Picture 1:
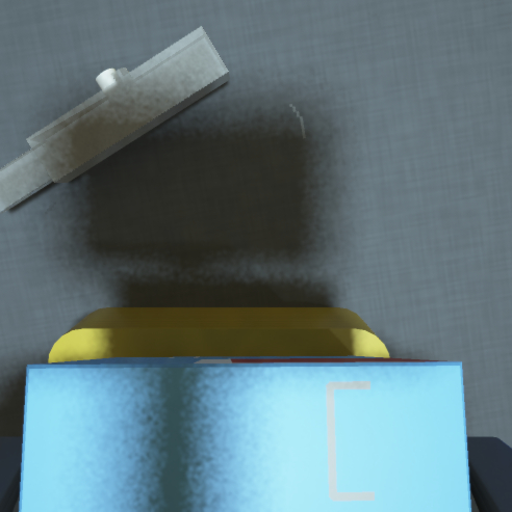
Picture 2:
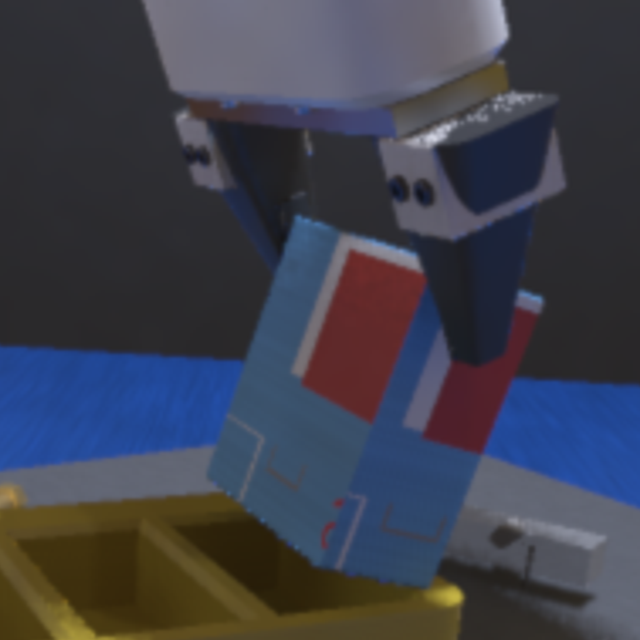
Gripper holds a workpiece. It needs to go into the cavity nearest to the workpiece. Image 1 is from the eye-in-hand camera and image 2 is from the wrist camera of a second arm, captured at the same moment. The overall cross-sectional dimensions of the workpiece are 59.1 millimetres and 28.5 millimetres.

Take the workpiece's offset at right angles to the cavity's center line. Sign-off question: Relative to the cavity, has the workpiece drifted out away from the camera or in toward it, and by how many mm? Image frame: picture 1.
In toward the camera, 6.6 mm
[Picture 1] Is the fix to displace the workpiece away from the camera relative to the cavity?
Yes
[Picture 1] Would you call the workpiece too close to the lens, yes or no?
Yes
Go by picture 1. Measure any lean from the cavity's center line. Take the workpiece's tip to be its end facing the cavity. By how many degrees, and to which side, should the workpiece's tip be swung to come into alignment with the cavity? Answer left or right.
2 degrees, right
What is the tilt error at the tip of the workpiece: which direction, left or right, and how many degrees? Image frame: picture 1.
Left, 2°
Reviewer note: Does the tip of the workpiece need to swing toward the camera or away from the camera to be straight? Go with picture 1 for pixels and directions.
The tip needs to swing 16° toward the camera.
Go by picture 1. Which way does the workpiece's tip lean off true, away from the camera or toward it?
Away
